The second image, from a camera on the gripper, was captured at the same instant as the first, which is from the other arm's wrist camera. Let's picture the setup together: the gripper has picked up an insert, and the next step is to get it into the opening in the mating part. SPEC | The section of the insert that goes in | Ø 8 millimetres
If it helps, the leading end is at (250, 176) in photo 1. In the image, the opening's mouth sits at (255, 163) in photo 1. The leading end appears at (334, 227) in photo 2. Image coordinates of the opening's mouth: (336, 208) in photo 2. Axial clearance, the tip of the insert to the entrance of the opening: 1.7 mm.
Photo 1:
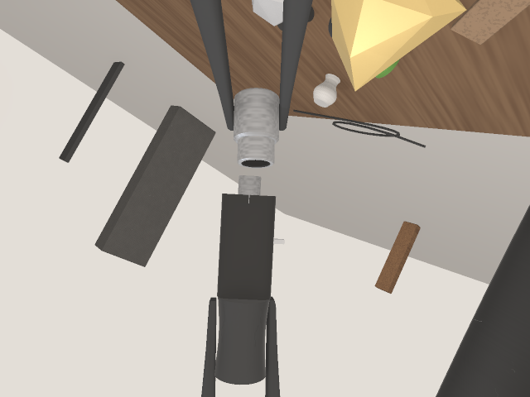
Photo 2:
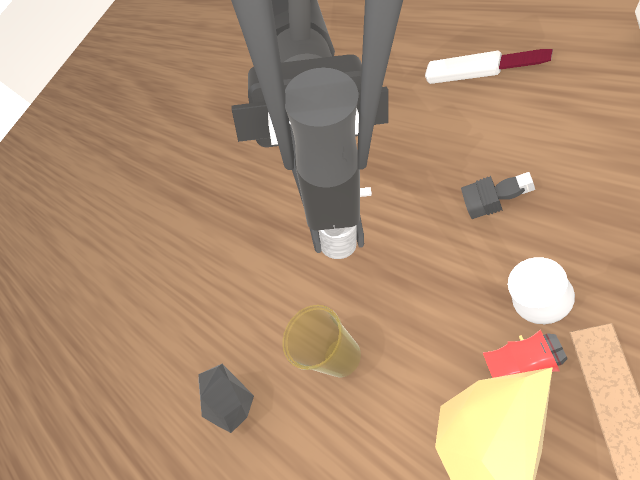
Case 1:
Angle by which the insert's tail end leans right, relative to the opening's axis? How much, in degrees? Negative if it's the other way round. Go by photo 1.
-2

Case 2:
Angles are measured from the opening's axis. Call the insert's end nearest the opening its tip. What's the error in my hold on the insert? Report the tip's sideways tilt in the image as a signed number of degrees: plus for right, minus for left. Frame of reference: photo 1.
2°

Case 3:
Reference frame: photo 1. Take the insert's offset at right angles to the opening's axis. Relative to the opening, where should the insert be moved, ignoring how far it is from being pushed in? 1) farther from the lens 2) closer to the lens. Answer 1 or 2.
2

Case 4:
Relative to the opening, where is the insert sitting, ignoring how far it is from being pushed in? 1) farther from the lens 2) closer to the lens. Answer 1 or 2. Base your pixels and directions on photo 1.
1

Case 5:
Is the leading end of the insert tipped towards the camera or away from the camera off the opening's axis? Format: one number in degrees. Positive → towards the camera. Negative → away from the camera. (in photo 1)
11

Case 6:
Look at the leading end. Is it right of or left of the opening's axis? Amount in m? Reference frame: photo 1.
0.0019 m left

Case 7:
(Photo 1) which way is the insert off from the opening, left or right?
left
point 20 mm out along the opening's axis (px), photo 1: (254, 222)
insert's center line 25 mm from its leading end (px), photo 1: (246, 245)
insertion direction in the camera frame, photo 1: [0.01, -0.98, 0.18]
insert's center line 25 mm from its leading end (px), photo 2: (330, 192)
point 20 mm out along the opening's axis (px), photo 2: (334, 172)
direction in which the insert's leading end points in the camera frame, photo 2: [0.08, 0.43, 0.90]
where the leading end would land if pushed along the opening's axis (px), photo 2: (334, 230)
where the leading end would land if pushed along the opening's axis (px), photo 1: (250, 171)

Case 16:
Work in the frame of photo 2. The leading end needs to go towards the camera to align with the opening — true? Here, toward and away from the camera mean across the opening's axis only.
no
